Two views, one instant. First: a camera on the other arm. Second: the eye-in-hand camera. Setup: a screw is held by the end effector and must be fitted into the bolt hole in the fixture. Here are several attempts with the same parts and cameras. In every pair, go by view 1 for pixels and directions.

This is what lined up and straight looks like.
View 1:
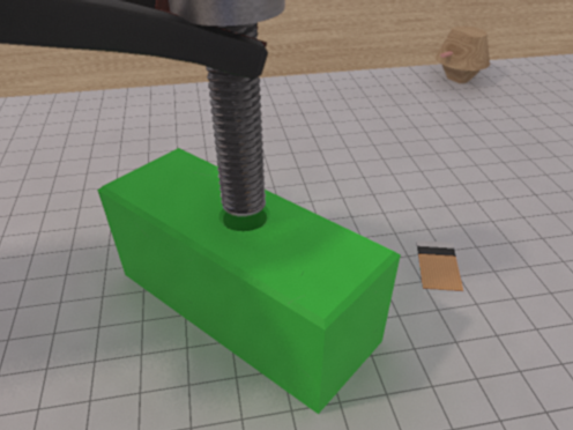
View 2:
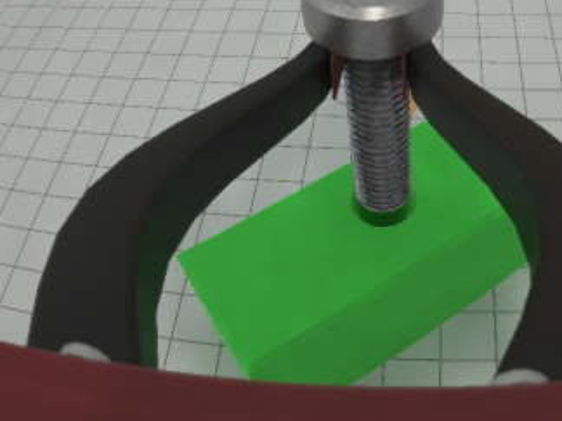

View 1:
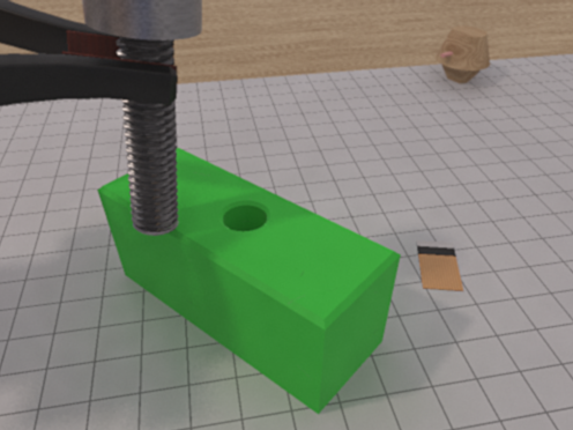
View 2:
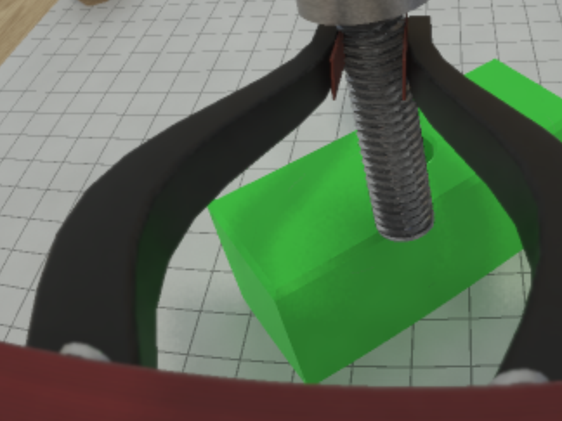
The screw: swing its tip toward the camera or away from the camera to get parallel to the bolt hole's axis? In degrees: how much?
away, 4 deg

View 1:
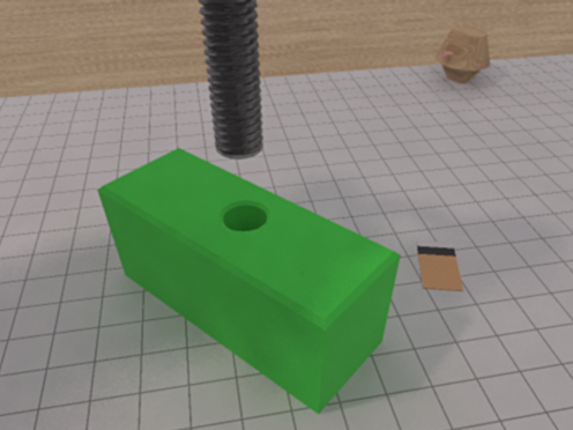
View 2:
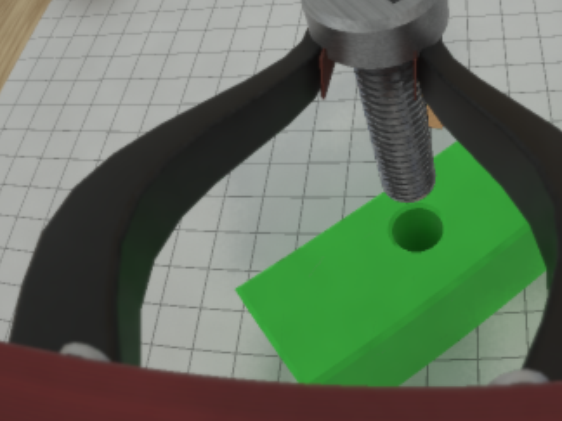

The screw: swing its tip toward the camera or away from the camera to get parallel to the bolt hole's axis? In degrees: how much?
0 deg

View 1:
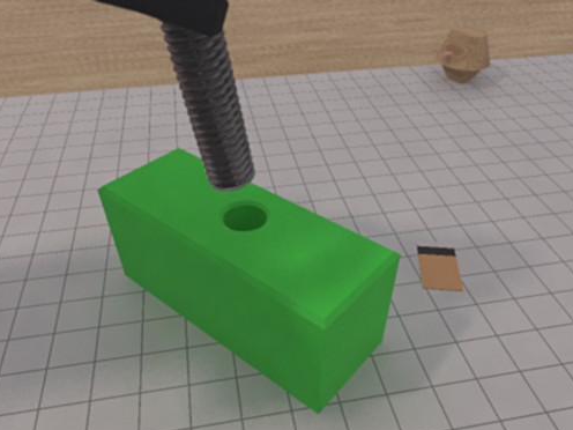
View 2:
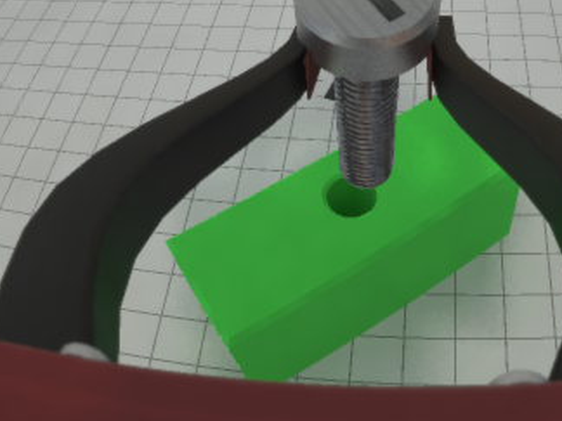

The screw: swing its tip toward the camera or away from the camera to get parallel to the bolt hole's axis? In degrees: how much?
toward, 4 deg

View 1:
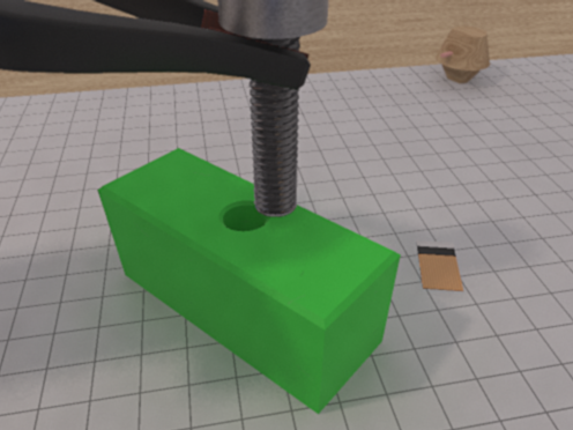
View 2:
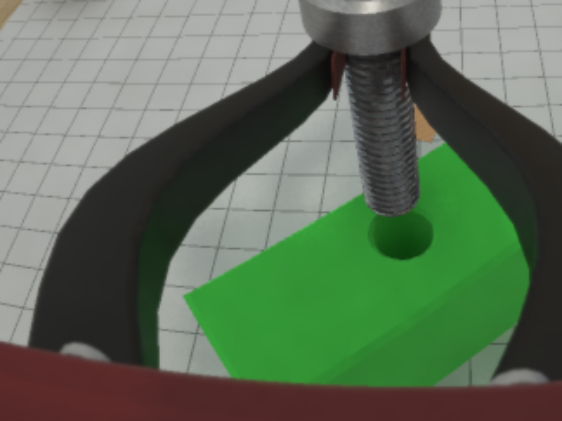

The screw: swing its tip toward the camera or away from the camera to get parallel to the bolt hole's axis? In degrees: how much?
toward, 1 deg

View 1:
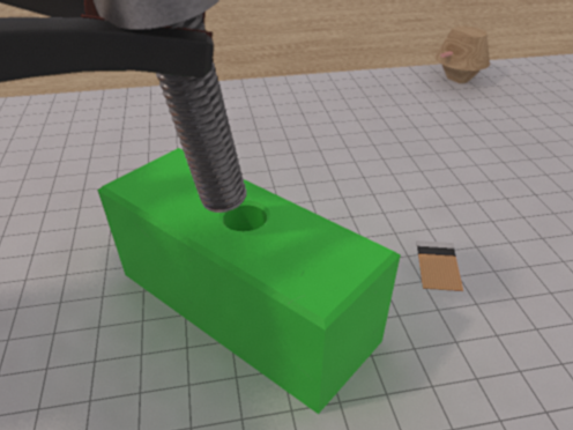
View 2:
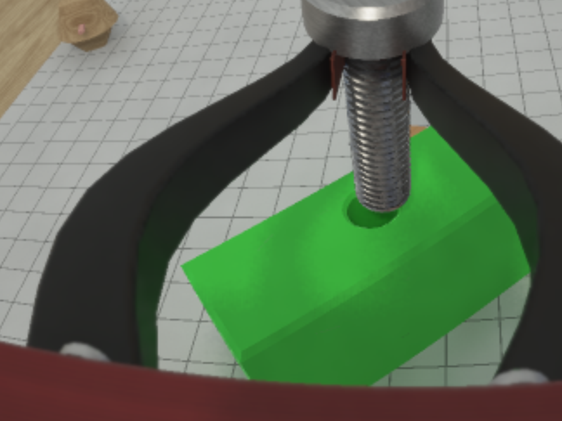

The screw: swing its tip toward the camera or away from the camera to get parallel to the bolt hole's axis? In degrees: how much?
toward, 8 deg
